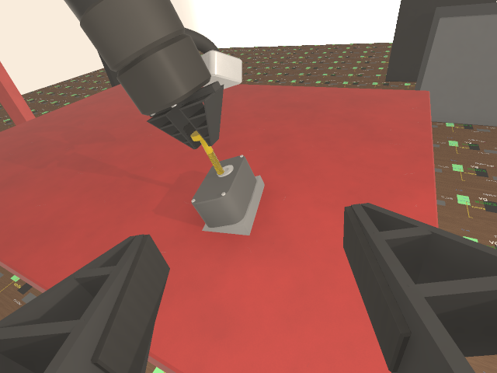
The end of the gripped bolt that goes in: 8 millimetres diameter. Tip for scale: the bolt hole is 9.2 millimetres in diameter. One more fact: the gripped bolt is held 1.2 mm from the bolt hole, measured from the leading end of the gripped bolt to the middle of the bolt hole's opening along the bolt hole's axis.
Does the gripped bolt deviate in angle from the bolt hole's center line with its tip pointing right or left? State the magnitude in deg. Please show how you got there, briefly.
Tip at (221, 173)
30 mm back along its center line: (208, 149)
If it were straight, that would be at (207, 150)
The difference has a component of 0.9 px right
At about 0.96 px/mm, that's 0.9 / 0.96 = 0.9 mm
Its rear end leans asin(0.9 / 30) = 2° that way, so its tip points left
=> Left, 2°
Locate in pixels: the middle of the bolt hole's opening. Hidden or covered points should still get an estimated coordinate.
(225, 170)
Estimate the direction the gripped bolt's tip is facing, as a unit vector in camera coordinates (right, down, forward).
[0.37, 0.77, 0.51]
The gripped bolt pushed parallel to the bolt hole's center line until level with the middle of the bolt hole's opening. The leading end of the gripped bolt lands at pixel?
(221, 173)
